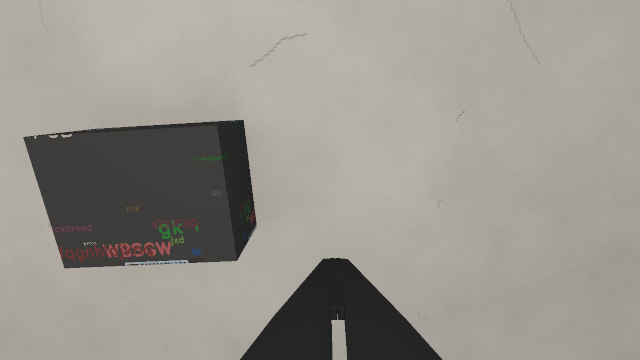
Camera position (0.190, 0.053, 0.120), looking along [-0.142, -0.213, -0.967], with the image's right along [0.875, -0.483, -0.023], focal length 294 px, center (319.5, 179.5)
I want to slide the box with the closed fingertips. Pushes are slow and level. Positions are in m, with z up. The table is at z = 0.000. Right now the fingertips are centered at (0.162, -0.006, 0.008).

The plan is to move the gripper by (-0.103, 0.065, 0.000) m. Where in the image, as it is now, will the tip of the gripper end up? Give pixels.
(50, 244)

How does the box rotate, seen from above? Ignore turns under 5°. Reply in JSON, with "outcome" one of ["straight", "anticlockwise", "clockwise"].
{"outcome": "straight"}
